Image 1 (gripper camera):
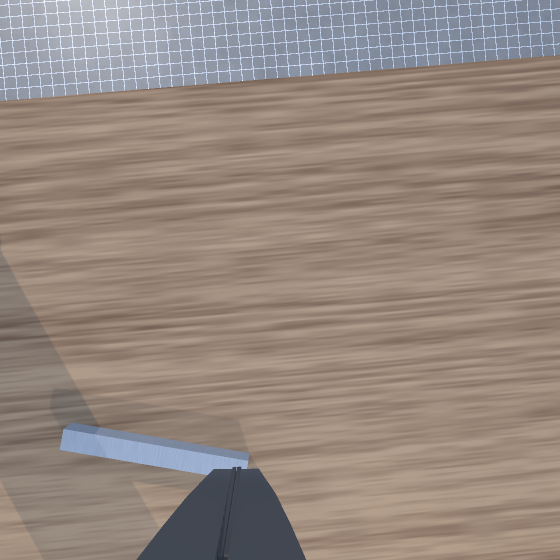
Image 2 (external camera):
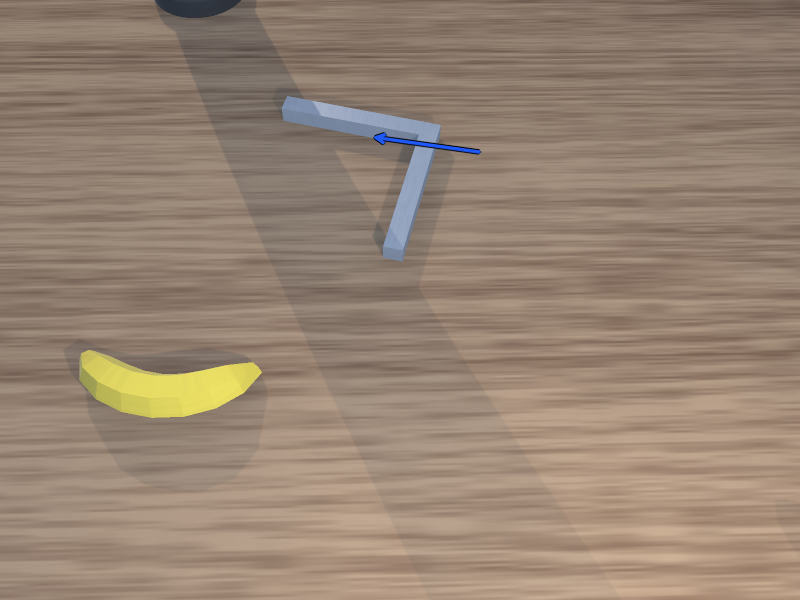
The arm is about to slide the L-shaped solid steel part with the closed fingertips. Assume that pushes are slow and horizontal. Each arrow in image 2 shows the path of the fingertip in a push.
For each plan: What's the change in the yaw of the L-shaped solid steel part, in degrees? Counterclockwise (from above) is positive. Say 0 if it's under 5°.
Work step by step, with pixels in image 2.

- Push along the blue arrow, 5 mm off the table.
Center of mass: (383, 155)
Path: (478, 151) to (375, 137)
Looking along the push, its line passes 19 mm right of the center of mass.
Pushing on the right turns it counterclockwise.
Answer: 28
